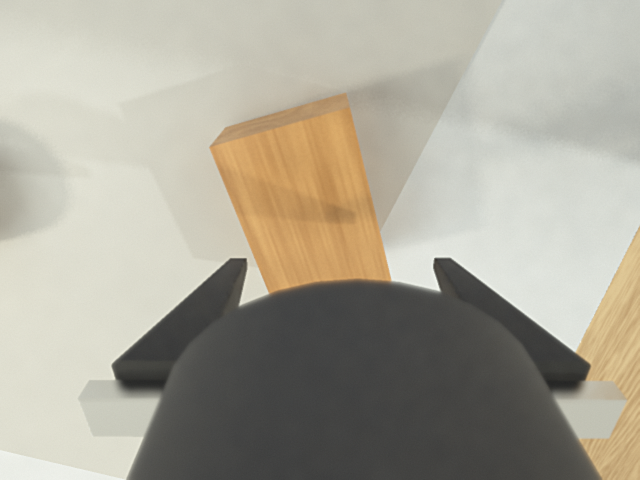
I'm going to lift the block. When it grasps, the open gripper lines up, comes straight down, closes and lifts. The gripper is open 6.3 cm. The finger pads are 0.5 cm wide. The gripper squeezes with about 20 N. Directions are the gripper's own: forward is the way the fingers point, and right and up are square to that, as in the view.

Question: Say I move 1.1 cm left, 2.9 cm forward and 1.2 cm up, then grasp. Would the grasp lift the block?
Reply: Yes

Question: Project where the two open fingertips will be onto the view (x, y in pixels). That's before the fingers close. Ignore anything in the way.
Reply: (228, 198) and (392, 197)

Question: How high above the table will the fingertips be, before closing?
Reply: 2.1 cm
